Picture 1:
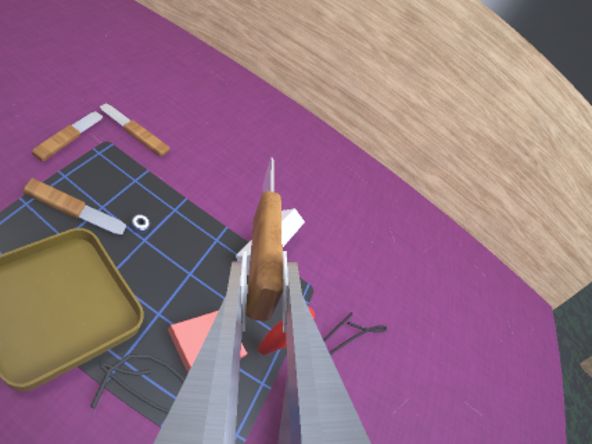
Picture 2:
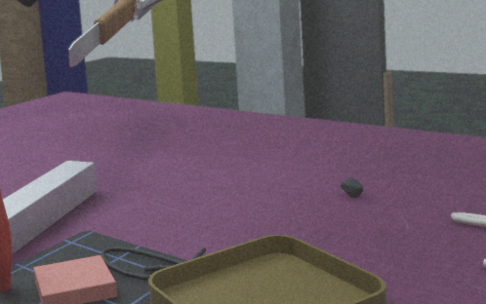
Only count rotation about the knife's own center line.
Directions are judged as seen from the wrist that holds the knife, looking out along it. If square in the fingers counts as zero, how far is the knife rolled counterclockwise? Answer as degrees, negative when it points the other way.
-16.5

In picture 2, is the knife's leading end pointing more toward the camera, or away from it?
Toward

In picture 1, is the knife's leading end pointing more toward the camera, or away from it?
Away
